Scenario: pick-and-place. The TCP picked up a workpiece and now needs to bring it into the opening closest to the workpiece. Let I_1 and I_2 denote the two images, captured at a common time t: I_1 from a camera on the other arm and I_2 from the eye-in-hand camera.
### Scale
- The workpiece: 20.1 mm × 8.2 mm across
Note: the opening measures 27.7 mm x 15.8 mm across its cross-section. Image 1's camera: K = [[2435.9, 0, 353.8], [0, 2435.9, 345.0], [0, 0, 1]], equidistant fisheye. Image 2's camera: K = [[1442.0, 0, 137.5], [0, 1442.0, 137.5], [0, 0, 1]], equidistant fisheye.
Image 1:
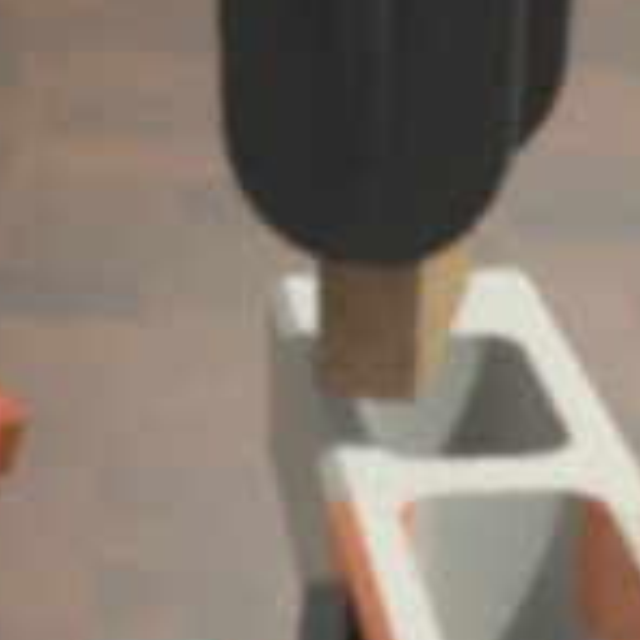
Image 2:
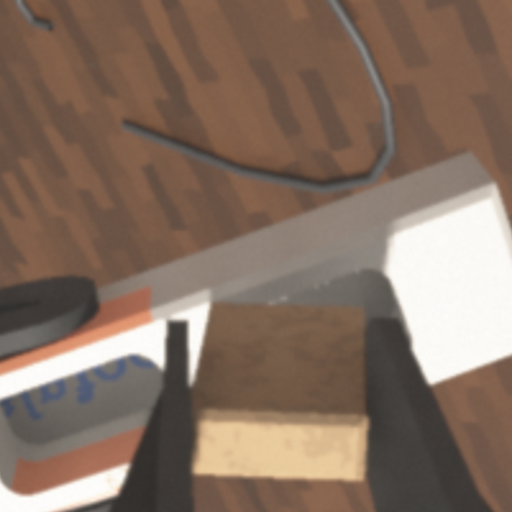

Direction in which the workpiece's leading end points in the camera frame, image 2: [0.13, -0.29, 0.95]
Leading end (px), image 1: (393, 347)
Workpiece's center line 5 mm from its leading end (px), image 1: (396, 291)
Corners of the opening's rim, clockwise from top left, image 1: (336, 336), (515, 330), (583, 455), (379, 463)
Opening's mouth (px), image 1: (452, 392)
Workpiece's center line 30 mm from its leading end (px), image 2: (275, 439)
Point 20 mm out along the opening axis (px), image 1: (458, 156)
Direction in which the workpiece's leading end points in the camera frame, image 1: [-0.03, 0.89, 0.46]
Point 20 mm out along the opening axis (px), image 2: (321, 407)
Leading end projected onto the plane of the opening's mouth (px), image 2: (283, 317)
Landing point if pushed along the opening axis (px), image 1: (392, 402)

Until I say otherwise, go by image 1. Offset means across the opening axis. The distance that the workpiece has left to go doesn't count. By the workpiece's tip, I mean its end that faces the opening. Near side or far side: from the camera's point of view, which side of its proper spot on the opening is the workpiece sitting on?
Near side

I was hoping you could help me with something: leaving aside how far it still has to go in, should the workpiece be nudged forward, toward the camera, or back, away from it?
back
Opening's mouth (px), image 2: (307, 346)
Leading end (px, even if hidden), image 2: (286, 330)

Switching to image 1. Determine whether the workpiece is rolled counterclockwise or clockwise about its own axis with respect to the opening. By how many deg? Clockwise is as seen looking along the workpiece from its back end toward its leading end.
Clockwise, 21°

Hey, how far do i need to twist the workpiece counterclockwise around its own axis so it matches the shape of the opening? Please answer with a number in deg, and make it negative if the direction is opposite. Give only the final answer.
+21

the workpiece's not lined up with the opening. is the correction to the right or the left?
to the right

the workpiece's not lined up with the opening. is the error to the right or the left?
to the left

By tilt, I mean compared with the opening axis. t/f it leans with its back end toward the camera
true

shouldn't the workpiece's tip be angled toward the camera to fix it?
yes

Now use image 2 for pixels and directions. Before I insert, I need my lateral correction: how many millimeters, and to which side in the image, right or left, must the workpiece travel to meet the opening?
2.4 mm, right

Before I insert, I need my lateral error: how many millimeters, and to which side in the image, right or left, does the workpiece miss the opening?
2.4 mm, left
